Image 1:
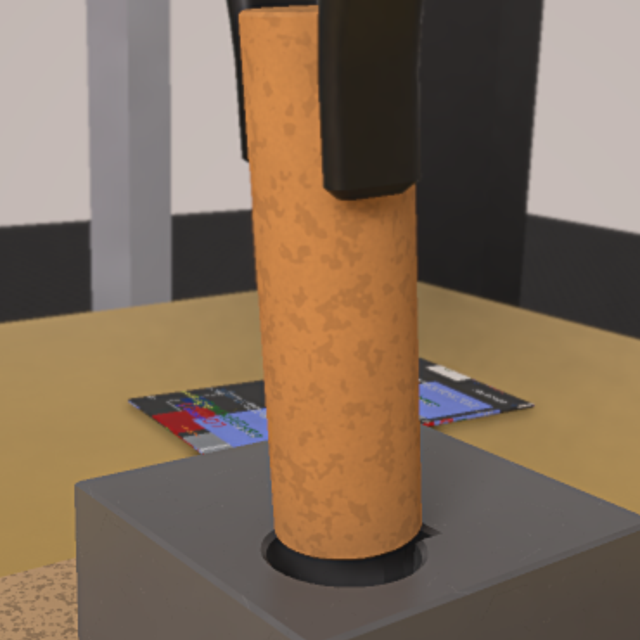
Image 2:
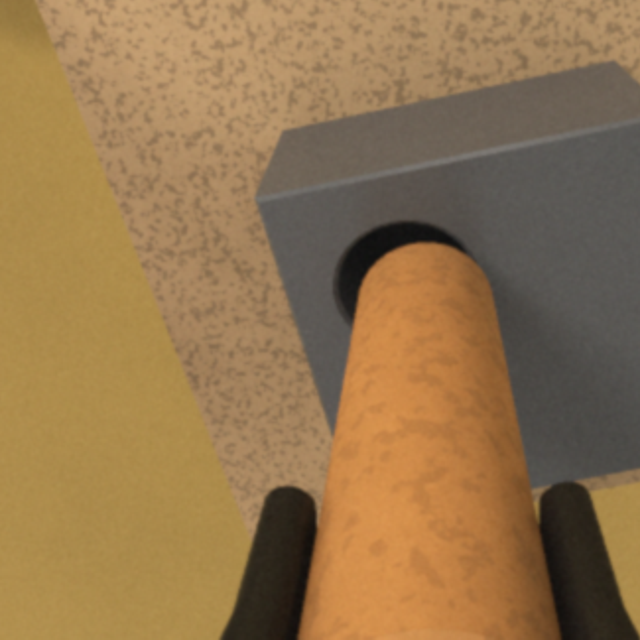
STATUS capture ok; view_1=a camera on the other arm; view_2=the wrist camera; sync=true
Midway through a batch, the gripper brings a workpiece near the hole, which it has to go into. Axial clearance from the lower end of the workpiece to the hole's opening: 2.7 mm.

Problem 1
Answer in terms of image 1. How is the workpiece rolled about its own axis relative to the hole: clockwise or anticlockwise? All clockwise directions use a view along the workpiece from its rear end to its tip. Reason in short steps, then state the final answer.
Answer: Across its tip, its midline runs from [296, 507] to [404, 544]
Matched to the hole, that would run from [307, 501] to [393, 550]
So it's rolled about 13° anticlockwise
Answer: anticlockwise
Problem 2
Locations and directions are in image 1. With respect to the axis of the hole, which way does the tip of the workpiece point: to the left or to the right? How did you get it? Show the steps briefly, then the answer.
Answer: Tip at [348, 524]
50 mm back along its center line: [336, 256]
If it were straight, that would be at [360, 252]
The difference has a component of 23.4 px to the left
At about 5.96 px/mm, that's 23.4 / 5.96 = 3.9 mm
Its rear end leans asin(3.9 / 50) = 4° that way, so its tip points to the right
Answer: right
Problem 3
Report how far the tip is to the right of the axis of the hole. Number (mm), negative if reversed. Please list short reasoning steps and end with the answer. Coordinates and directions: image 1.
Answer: Tip at [348, 524], hole at [344, 548]
Gap along the axis ≈ 2.7 mm
Pushed straight in, it lands at [347, 538]
Its miss has a component of 2.7 px to the right
Scale that way ≈ 5.56 px/mm
Offset = 2.7 / 5.56 = 0.5 mm
Answer: 0.5
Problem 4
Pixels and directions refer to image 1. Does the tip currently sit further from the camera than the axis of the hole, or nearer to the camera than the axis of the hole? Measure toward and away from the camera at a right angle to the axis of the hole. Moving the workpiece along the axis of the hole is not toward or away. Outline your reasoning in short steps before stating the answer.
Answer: Image 1: tip at [348, 524], hole at [344, 548]
Image 2: tip at [425, 304], hole at [407, 287]
Let g be the gap along the axis, d the offset away from image 1's camera, and s the offset to the right in image 1
s ≈ 0.5 mm
In image 1 it looks 4.3 mm out along the axis: 0.91 g + 0.42 d = 4.3
In image 2 it looks 3.6 mm across the axis (right is positive): 0.89 d - 0.46 s = 3.6
Solving: g = 2.7 mm, d = 4.3 mm
Answer: further
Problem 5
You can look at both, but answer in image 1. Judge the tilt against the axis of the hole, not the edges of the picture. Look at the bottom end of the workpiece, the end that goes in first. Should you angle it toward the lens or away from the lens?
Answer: toward
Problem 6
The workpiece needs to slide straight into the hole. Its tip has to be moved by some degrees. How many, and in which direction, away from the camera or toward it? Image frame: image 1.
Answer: 4 degrees, toward the camera.
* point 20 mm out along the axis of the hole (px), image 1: [349, 442]
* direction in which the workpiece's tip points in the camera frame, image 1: [0.03, 0.94, 0.33]
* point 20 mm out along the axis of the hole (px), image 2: [408, 345]
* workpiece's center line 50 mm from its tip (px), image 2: [427, 467]
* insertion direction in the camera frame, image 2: [-0.04, -0.37, 0.93]
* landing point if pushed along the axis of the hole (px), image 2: [425, 297]
